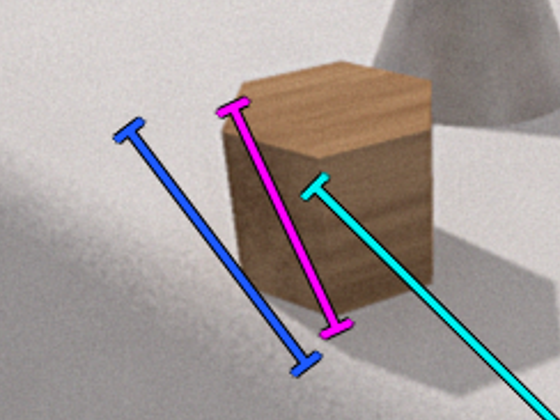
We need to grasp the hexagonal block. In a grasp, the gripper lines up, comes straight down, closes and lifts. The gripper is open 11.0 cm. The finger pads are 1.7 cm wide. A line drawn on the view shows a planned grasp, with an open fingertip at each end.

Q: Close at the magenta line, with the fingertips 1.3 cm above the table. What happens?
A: It's held firmly, and lifts cleanly.
